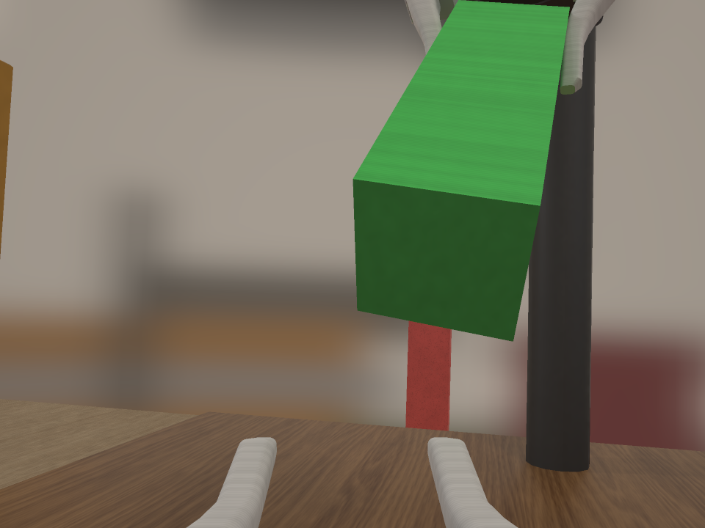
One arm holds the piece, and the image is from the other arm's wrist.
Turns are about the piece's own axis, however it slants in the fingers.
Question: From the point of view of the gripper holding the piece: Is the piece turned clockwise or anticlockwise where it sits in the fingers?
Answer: anticlockwise
